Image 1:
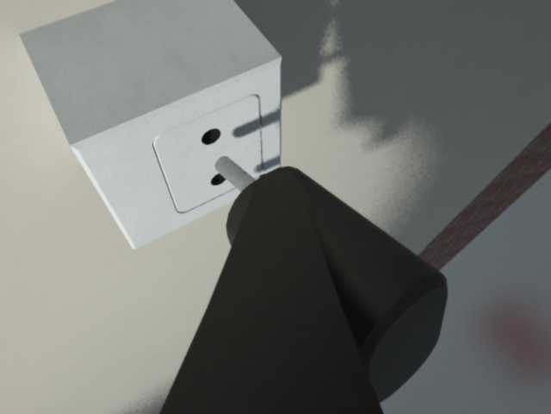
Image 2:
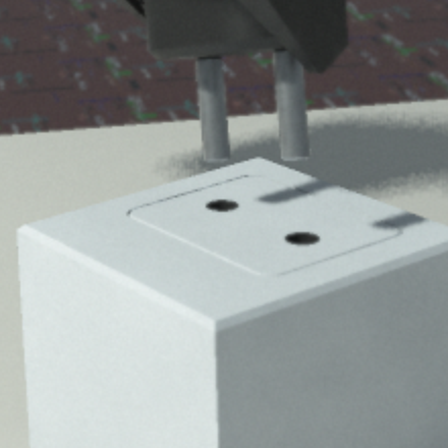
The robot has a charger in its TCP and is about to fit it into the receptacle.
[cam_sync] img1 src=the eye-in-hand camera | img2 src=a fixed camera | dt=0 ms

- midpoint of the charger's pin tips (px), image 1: (230, 190)
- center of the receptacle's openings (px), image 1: (215, 159)
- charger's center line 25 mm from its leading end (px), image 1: (290, 243)
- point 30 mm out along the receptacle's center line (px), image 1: (271, 245)
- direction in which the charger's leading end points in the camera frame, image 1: [-0.60, -0.51, 0.61]
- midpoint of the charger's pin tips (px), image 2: (255, 160)
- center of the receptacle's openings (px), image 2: (261, 221)
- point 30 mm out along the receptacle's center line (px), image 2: (256, 40)
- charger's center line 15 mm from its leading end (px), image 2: (247, 66)
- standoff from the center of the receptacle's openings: 10.6 mm
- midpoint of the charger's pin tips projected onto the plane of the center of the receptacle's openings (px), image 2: (257, 223)
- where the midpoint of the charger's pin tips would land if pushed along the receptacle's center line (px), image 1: (211, 161)
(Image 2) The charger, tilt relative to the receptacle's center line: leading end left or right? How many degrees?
4 degrees right
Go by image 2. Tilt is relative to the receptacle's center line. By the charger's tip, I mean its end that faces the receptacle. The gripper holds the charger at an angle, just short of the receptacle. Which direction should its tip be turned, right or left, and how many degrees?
Left, 4 degrees
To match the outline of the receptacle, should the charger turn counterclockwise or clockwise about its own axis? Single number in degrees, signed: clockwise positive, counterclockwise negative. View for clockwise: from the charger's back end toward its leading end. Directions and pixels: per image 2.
0
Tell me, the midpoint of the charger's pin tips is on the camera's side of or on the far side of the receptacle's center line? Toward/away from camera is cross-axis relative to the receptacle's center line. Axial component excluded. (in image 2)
camera's side
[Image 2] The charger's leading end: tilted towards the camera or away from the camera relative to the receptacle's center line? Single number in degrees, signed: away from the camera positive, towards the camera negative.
-17
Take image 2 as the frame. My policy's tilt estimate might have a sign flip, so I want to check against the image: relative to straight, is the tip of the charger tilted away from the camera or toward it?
The tip is tilted toward the camera.
